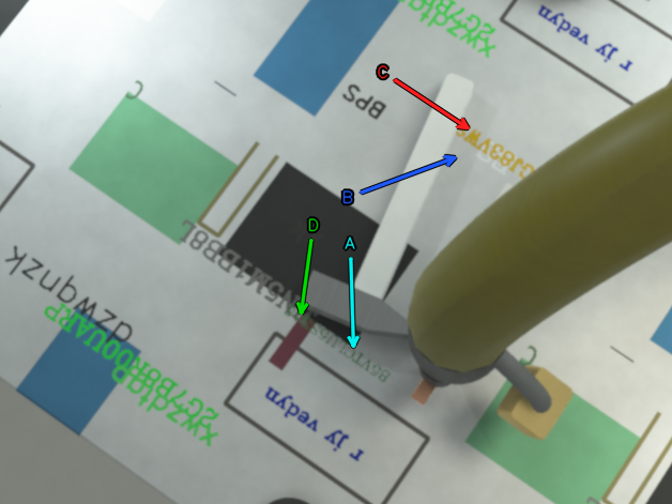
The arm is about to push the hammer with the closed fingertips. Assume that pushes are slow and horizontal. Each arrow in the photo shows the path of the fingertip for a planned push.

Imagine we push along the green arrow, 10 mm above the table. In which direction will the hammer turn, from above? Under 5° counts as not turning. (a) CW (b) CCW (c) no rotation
b
